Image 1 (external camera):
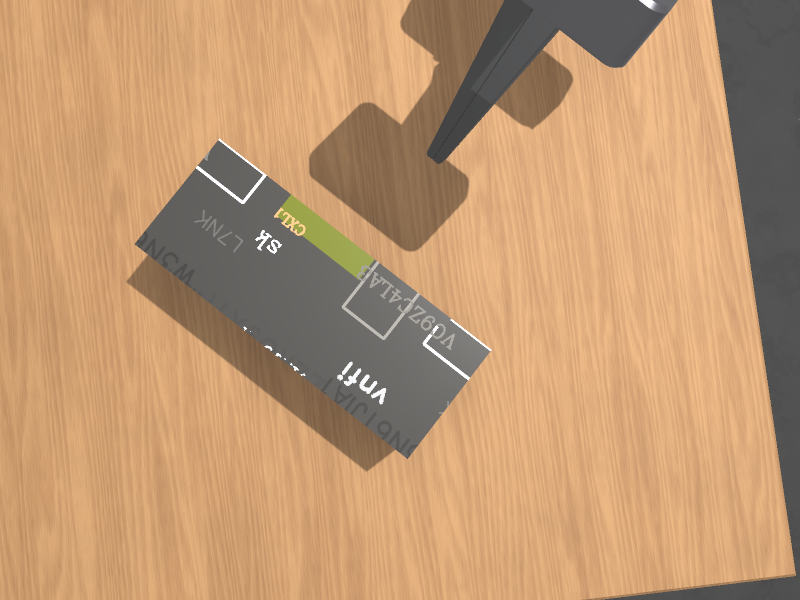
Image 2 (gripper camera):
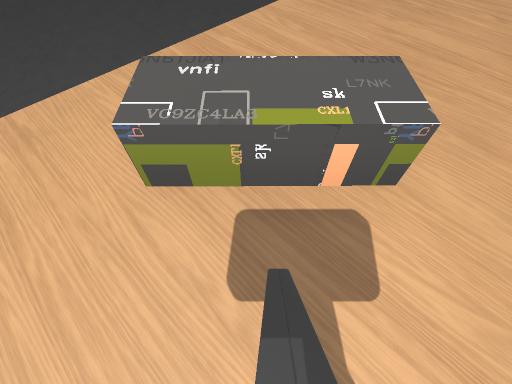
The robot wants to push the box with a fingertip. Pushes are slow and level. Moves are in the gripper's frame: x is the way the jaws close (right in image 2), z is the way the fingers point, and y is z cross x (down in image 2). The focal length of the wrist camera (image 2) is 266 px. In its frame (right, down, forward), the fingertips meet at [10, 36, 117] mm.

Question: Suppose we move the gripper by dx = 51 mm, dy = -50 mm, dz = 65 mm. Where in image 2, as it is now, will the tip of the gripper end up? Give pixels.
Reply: [354, 142]

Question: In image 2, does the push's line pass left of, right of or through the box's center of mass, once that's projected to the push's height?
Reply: Right of it

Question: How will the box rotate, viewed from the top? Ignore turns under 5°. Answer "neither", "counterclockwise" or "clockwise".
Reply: counterclockwise
